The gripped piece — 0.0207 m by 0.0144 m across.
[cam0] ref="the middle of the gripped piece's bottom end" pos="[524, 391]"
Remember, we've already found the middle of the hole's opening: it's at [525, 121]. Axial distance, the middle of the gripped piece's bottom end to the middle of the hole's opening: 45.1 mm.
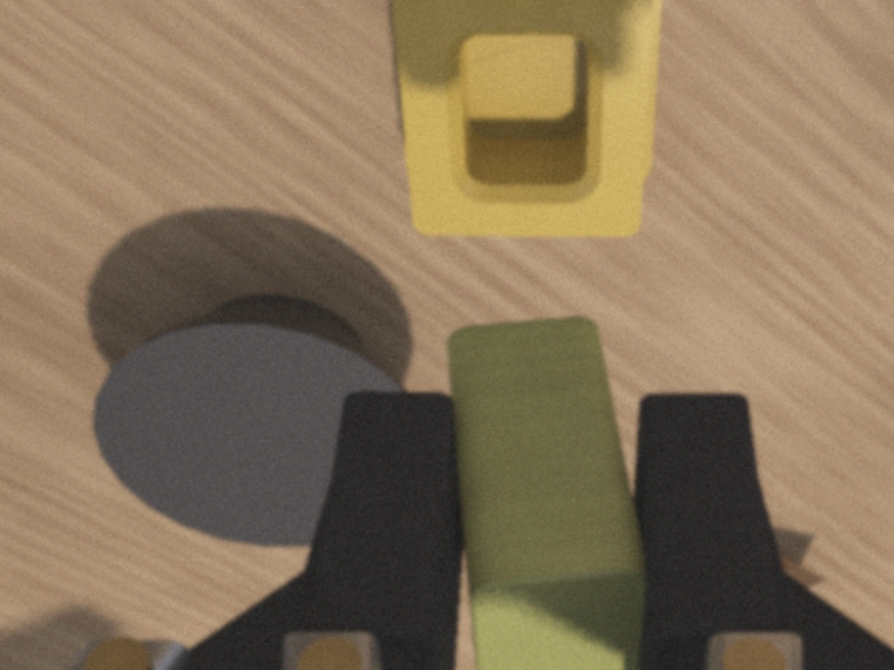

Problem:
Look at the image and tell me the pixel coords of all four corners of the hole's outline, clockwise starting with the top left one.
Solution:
[457, 42], [590, 43], [587, 193], [465, 192]

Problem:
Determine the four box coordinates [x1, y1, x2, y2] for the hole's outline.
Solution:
[457, 42, 590, 193]

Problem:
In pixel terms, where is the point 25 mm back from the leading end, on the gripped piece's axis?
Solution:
[555, 610]

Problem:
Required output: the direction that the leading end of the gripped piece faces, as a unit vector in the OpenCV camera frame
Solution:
[-0.13, -0.74, 0.66]

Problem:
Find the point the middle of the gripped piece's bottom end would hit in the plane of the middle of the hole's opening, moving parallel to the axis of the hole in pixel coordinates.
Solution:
[531, 126]

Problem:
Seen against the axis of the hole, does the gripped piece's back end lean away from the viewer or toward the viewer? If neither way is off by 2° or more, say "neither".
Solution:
away

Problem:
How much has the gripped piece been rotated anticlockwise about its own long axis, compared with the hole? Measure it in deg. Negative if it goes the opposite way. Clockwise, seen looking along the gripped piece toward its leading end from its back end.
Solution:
0

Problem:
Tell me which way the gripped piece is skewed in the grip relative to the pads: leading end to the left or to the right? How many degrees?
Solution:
left, 7°

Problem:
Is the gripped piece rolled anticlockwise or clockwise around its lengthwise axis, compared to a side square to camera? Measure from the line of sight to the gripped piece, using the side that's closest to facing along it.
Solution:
clockwise

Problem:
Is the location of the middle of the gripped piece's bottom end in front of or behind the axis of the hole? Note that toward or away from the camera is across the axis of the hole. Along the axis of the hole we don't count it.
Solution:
behind

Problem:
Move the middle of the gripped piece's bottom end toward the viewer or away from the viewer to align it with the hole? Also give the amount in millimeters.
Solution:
toward, 0.7 mm

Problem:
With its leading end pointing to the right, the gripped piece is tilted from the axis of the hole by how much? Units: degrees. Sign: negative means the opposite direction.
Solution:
-7

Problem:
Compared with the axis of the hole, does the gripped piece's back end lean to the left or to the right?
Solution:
right

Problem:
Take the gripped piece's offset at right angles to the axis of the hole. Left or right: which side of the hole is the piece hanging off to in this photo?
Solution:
right

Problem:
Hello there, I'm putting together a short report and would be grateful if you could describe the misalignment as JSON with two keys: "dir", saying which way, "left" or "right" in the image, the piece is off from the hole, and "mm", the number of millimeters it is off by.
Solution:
{"dir": "right", "mm": 0.8}

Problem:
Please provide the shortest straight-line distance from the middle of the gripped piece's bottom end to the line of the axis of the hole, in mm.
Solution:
1.1 mm
